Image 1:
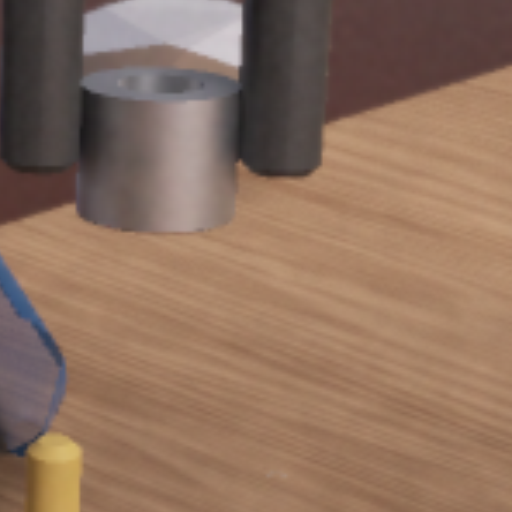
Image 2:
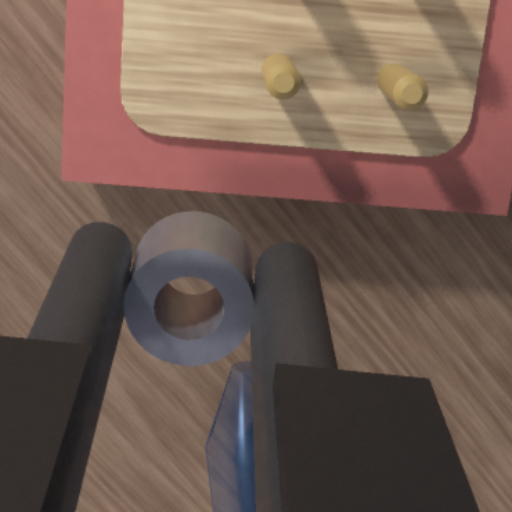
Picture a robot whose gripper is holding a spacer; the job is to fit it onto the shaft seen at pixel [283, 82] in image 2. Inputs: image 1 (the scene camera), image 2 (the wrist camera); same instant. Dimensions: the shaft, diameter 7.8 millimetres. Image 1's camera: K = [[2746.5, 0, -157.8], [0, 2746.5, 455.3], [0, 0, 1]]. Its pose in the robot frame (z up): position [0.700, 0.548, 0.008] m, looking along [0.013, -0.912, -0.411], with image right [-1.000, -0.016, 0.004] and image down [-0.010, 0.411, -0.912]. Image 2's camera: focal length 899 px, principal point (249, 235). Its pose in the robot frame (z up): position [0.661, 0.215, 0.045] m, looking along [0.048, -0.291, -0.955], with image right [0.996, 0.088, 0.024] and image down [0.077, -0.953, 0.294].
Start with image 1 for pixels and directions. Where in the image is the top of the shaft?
(54, 440)
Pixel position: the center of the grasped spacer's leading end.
(154, 213)
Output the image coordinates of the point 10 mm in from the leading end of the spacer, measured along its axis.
(157, 148)
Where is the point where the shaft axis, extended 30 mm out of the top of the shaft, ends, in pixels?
(62, 241)
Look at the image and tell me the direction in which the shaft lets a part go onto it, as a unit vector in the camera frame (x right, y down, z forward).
[0.00, 0.91, 0.41]
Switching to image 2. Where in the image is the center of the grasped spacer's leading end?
(193, 265)
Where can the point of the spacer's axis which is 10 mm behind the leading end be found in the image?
(191, 286)
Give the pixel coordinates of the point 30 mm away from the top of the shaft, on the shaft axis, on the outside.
(293, 104)
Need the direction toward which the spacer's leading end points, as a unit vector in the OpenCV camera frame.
[-0.02, -0.37, 0.93]
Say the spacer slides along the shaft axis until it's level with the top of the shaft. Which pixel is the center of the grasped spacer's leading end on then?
(196, 234)
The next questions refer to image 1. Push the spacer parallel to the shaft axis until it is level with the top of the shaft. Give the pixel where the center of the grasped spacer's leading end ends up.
(147, 347)
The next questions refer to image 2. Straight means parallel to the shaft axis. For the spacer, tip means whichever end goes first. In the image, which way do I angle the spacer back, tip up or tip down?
Tip down
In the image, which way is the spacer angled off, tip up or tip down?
Tip up
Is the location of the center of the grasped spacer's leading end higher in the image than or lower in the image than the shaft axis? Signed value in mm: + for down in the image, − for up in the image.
34.2
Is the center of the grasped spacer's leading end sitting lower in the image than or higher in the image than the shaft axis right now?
lower
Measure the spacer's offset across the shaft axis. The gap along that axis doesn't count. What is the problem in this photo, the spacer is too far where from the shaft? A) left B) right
A
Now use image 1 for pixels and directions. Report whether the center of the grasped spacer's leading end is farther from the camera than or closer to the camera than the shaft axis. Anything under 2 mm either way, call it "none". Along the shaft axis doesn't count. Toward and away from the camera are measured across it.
farther
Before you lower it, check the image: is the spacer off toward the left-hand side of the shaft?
No
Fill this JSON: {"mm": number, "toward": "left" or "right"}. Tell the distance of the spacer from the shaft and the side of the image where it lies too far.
{"mm": 13.1, "toward": "right"}
